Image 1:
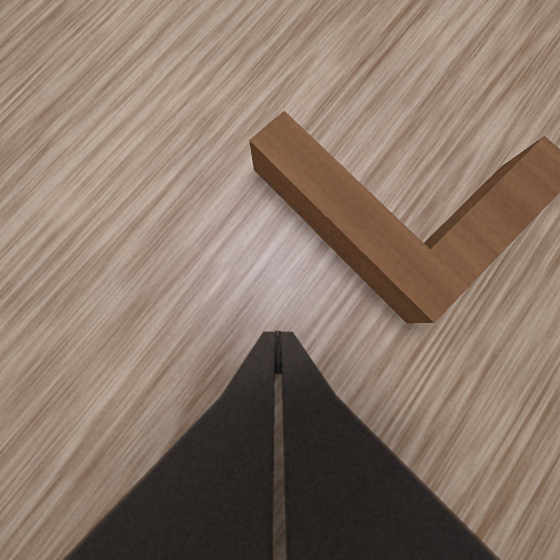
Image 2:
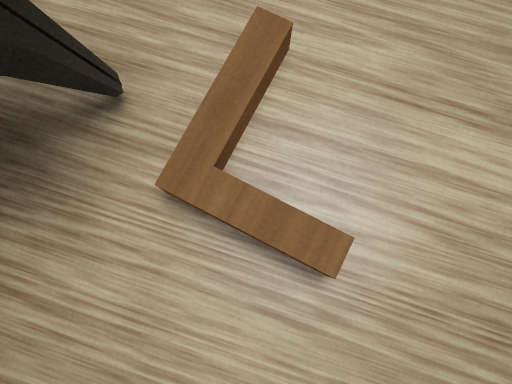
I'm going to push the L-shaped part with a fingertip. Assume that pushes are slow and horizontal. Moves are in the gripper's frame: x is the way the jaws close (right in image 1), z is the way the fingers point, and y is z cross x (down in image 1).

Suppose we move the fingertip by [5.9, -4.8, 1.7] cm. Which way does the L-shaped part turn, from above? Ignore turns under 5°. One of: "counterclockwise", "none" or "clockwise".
none

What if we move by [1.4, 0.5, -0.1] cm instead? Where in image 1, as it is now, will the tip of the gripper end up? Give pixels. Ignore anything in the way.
[307, 346]
